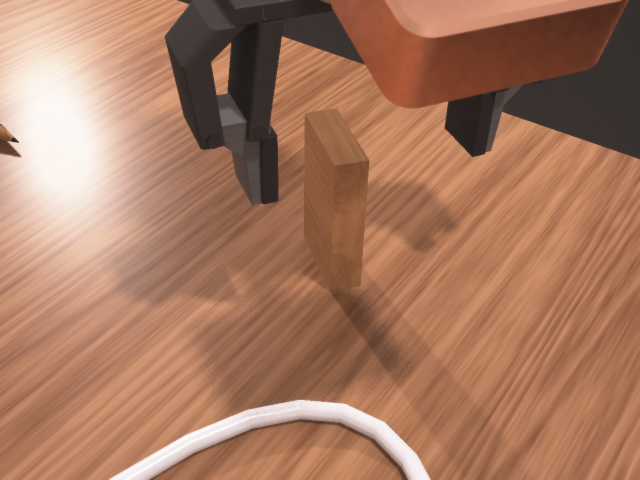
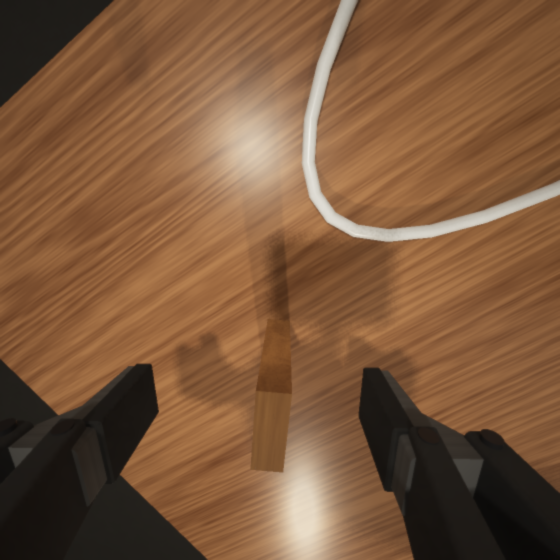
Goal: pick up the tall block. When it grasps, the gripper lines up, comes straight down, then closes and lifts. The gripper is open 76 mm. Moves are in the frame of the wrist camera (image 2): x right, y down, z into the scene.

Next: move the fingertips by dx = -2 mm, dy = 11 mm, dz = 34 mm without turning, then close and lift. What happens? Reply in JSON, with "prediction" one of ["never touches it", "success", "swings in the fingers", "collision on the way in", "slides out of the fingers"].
{"prediction": "success"}
